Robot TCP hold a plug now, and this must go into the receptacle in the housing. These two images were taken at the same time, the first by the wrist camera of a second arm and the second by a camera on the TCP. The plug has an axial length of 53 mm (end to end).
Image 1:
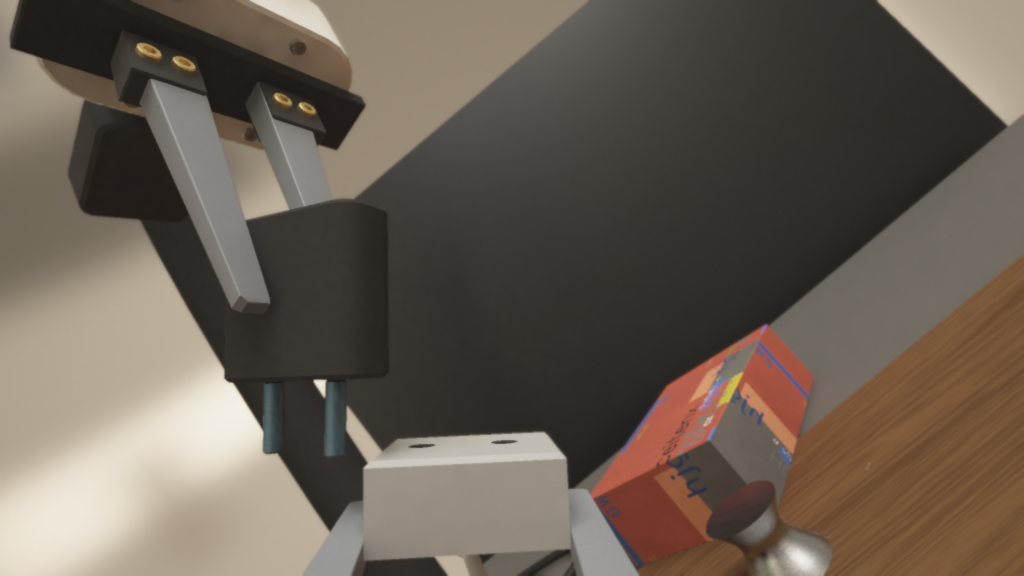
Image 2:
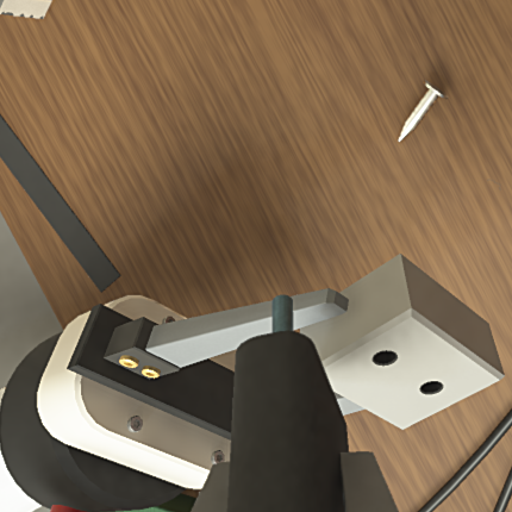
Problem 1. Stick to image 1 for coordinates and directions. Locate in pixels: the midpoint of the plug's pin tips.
(303, 454)
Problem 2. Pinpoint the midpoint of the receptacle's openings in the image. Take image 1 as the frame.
(463, 443)
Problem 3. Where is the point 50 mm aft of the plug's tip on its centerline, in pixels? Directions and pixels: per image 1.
(306, 230)
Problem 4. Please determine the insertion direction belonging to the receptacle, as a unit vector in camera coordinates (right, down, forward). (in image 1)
[0.04, 0.99, -0.14]
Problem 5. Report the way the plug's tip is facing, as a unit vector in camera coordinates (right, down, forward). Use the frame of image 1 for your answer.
[0.04, 0.99, -0.14]
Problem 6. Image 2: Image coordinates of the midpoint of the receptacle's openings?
(409, 373)
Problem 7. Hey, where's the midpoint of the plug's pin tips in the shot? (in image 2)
(293, 326)
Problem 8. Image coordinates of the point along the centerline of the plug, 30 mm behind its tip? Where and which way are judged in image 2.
(297, 455)
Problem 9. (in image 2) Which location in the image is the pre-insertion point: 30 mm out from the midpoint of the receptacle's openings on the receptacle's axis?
(430, 494)
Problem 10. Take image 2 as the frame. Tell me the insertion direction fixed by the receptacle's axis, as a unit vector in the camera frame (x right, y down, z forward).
[-0.08, -0.66, 0.75]
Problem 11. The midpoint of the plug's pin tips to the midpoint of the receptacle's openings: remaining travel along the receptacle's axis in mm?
0.2 mm
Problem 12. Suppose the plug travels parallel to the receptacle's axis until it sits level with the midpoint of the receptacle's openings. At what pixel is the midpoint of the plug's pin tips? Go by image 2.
(293, 325)
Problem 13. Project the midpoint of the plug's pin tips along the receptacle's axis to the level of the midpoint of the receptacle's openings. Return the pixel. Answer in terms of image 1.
(303, 455)
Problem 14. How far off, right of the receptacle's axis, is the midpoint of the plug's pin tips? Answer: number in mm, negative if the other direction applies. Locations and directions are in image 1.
-34.9
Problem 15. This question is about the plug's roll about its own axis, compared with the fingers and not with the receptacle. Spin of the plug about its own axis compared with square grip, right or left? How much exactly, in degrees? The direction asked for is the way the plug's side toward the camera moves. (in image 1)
right, 11.6 degrees
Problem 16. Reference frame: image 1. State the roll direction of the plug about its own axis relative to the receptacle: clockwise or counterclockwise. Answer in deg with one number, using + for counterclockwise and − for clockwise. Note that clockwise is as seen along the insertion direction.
-29.7
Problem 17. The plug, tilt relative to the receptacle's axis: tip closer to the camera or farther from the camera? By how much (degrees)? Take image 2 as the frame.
closer, 0.1 degrees
